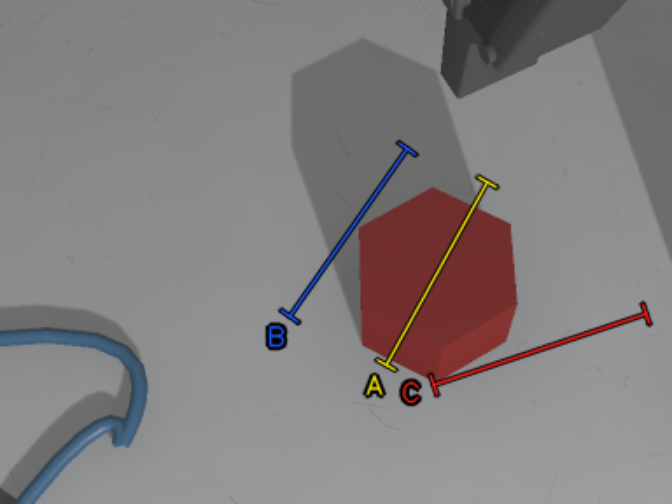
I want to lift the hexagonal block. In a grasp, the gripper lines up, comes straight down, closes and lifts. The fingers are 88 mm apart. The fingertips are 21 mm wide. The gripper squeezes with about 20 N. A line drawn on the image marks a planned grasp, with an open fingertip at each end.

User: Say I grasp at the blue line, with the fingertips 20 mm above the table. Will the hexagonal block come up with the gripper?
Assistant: No.
